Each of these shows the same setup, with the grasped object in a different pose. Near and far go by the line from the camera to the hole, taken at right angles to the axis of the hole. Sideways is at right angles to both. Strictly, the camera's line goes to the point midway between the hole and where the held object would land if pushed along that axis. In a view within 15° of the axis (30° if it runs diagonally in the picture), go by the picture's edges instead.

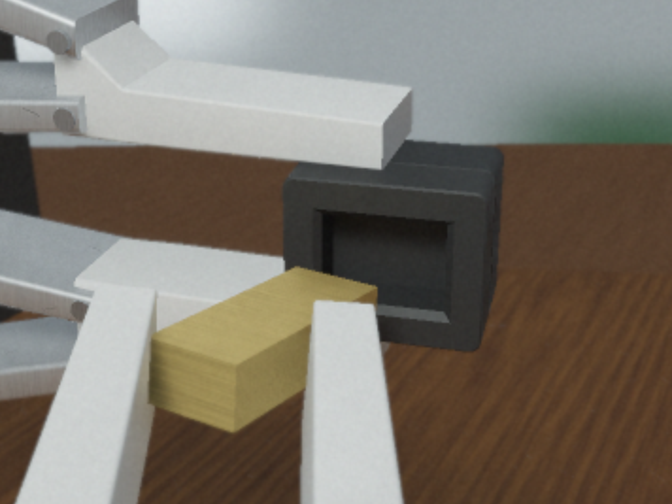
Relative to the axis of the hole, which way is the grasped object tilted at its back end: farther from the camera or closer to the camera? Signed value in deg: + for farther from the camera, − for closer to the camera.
0

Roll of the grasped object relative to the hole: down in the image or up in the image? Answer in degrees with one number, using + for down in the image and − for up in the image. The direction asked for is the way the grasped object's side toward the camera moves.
1

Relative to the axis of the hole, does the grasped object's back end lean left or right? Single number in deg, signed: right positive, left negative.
-18
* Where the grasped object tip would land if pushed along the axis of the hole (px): (353, 268)

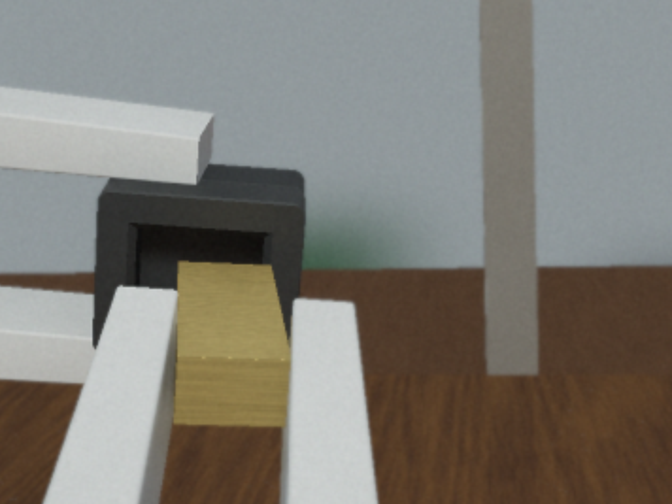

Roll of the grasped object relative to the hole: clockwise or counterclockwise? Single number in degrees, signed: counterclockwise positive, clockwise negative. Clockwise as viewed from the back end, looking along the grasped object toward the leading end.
0

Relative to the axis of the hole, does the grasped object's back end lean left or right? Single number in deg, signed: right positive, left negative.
5
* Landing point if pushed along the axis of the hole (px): (225, 278)

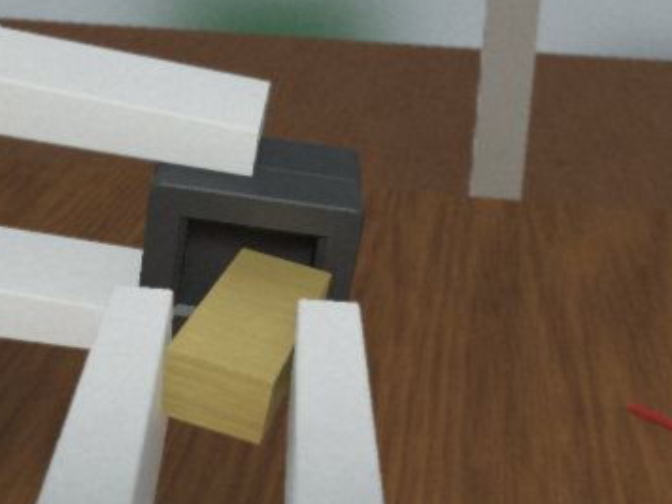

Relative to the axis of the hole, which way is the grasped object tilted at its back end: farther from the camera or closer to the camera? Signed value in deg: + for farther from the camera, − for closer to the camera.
-8

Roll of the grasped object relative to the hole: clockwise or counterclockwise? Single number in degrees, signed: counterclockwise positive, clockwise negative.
-3

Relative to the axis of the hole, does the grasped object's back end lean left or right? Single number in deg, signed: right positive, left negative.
-13
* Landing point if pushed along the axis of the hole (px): (281, 279)

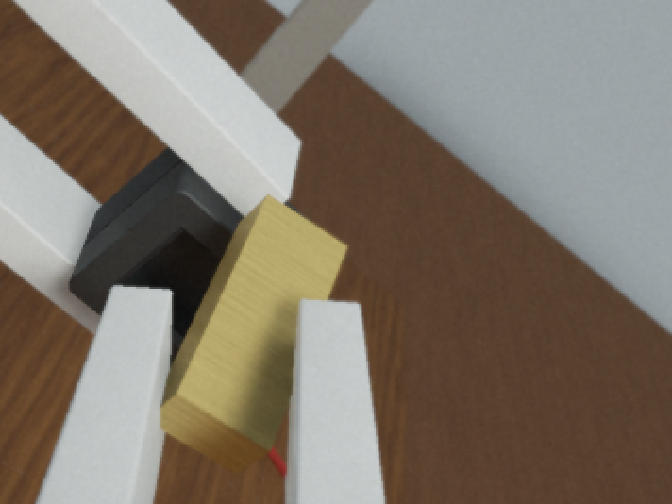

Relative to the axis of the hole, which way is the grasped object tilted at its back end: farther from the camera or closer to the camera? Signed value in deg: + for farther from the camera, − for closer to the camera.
16

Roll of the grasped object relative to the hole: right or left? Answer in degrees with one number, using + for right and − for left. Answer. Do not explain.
-12

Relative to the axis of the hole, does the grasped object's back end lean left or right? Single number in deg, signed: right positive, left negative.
-12
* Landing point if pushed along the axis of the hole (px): (294, 214)
